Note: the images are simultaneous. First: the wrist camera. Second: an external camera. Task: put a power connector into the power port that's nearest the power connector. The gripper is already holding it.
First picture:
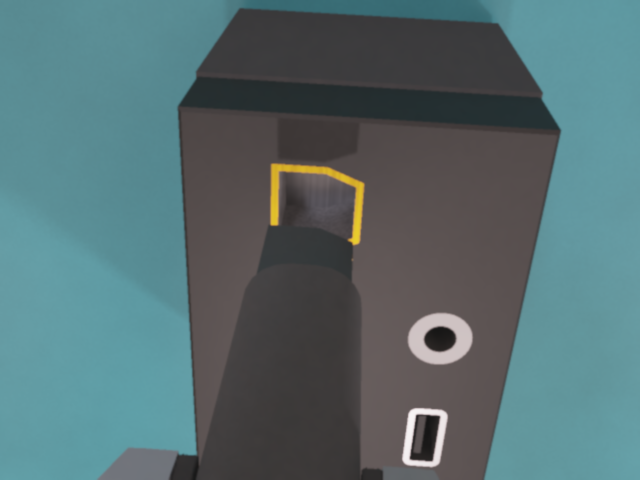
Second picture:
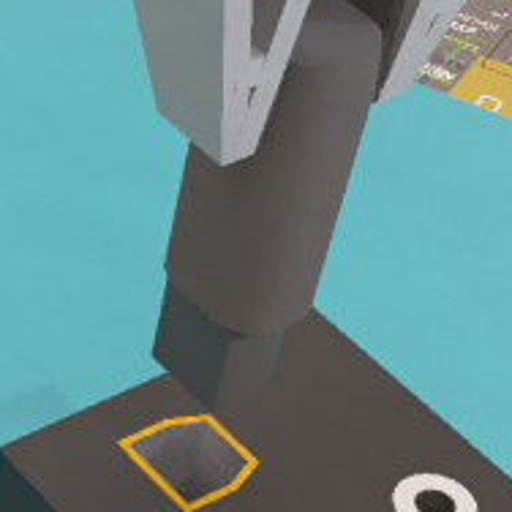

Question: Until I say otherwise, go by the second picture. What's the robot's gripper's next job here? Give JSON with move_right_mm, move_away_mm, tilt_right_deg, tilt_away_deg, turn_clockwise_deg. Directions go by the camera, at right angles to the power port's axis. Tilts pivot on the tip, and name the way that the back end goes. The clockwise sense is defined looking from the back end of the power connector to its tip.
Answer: {"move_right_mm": -0.1, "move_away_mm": 0.0, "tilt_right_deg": 0, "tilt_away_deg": 0, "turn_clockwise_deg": 0}
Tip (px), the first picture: [309, 265]
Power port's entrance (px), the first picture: [316, 210]
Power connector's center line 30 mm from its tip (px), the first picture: [290, 416]
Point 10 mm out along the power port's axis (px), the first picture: [312, 241]
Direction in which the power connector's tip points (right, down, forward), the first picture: [0.05, -0.50, 0.87]
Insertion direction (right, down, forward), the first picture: [0.06, -0.49, 0.87]
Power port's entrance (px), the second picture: [192, 457]
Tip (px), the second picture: [215, 370]
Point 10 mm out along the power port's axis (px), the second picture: [205, 405]
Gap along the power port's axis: 16.5 mm
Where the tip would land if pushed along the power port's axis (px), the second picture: [193, 458]
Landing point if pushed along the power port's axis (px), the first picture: [316, 211]
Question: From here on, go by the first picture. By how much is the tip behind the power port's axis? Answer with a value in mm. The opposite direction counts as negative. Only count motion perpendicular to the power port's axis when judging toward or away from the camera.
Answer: 0.1
